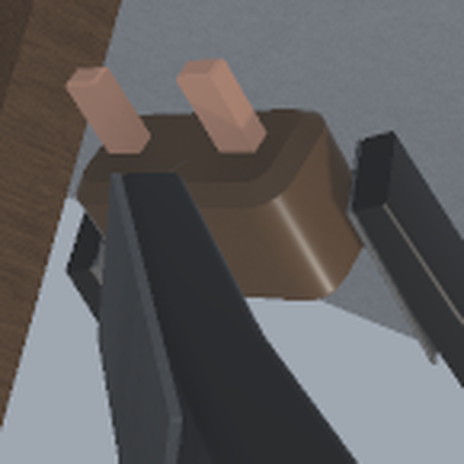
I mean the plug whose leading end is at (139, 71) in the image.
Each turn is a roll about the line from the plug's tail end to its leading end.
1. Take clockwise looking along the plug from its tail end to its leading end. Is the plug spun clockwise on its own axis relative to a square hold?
no
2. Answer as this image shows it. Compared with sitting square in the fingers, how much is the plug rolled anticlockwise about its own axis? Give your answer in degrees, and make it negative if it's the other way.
-19
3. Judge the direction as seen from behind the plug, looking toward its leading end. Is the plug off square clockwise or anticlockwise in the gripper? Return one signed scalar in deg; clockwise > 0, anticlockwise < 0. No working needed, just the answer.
-19
